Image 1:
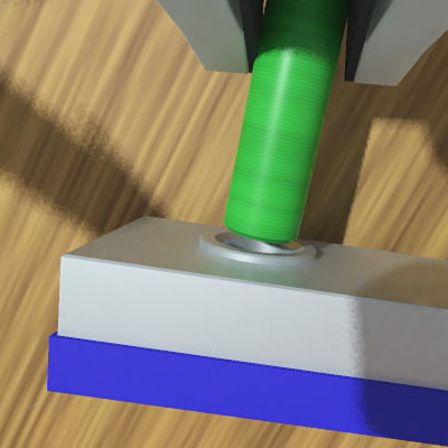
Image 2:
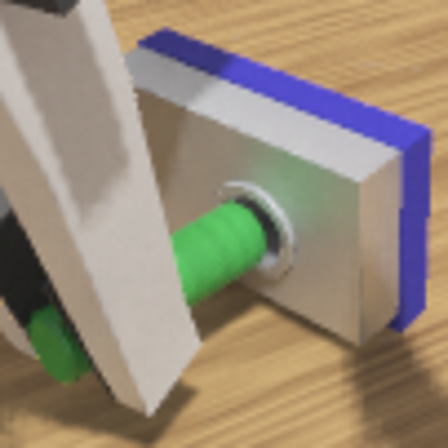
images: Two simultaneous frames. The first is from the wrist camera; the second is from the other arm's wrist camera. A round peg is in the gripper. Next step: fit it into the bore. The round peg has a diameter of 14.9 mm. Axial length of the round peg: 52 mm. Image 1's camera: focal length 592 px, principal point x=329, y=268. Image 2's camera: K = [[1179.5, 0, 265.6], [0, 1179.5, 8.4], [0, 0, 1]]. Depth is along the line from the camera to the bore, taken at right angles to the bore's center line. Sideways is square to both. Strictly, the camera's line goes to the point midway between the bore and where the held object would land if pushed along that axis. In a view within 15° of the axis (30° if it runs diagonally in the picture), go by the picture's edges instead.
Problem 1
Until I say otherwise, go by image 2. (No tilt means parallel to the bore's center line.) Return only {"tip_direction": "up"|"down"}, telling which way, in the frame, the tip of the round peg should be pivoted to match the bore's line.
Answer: {"tip_direction": "up"}

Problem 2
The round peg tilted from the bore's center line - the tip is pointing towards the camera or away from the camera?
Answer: Towards

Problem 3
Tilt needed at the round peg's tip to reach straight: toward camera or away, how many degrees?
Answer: Away, 3.1°
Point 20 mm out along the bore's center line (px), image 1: x=271, y=140
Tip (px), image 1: x=259, y=233
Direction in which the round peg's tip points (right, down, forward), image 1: [-0.23, 0.94, 0.24]
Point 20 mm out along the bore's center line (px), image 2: x=187, y=277
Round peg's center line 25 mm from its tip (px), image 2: x=156, y=285
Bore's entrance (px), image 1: x=259, y=241
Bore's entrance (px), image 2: x=250, y=231
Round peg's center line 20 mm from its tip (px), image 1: x=281, y=132
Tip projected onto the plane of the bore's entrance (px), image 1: x=258, y=242
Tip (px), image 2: x=244, y=231
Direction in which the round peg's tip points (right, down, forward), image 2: [0.71, -0.32, 0.63]

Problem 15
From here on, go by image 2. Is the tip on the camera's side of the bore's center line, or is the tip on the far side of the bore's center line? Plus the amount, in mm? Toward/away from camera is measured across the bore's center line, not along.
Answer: 0.8 mm to the camera's side

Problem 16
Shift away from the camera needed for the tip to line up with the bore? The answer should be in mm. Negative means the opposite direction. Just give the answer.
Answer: 0.8
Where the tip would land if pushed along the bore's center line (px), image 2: x=250, y=227

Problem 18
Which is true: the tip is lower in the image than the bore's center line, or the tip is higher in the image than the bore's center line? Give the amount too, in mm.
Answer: 0.7 mm higher

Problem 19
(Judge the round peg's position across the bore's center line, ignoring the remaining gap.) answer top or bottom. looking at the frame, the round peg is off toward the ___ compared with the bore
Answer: top
